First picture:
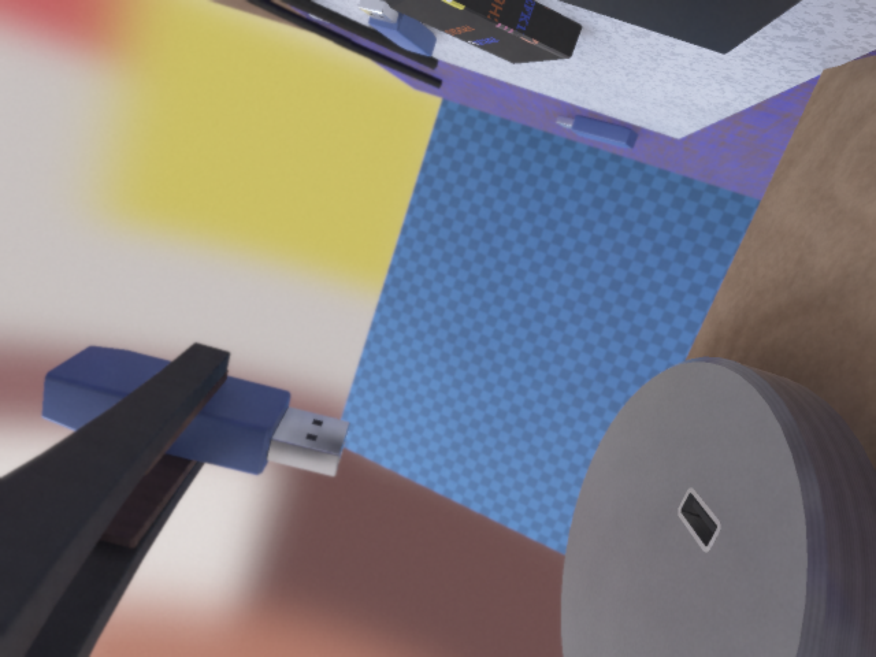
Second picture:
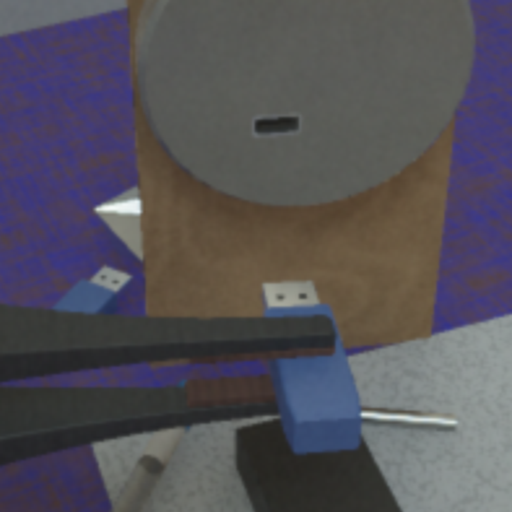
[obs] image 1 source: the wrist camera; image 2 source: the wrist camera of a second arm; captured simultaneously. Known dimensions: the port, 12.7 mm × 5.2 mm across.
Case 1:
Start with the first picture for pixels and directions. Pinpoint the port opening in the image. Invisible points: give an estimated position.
(698, 518)
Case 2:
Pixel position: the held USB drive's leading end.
(343, 448)
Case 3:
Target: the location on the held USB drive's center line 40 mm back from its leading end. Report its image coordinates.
(118, 392)
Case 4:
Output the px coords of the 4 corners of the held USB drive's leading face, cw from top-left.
(350, 421), (345, 441), (334, 477), (340, 455)
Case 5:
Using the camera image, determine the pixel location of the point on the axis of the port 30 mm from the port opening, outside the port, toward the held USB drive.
(564, 478)
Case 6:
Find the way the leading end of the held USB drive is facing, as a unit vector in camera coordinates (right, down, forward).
[0.96, 0.26, 0.09]
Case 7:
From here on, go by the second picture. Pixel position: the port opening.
(276, 125)
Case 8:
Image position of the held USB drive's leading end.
(286, 289)
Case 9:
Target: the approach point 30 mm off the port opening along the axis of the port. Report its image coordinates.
(294, 185)
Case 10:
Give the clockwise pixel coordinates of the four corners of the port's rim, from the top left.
(255, 119), (298, 115), (298, 131), (255, 134)
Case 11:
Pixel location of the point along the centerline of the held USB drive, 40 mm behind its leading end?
(319, 406)
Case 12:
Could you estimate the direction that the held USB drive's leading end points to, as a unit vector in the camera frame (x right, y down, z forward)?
[-0.17, -0.51, 0.84]
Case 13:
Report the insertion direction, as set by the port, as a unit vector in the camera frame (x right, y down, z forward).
[-0.16, -0.55, 0.82]
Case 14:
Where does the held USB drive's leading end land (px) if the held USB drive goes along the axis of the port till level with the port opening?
(244, 121)
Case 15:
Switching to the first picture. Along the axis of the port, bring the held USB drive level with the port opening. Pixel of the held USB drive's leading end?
(715, 556)
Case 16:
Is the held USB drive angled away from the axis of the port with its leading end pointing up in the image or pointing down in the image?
up
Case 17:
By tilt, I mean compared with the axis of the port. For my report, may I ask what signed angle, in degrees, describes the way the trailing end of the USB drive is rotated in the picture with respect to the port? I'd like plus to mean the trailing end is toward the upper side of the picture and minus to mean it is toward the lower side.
-2.3°
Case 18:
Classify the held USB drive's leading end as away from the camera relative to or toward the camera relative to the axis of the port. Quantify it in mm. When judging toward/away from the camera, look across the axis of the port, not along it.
toward, 7.5 mm
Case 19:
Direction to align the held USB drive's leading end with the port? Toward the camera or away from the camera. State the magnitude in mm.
away, 7.5 mm
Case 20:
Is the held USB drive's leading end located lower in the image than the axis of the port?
yes
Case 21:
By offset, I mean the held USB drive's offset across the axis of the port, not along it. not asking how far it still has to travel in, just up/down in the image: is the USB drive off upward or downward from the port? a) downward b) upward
a
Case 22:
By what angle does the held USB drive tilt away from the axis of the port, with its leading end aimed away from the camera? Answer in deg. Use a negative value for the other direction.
-1.5
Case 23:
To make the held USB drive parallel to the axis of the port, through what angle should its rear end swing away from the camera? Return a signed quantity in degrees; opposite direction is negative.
-1.5
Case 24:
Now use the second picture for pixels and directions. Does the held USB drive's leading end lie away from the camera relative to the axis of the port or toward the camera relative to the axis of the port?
toward
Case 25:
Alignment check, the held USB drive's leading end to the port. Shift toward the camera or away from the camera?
away
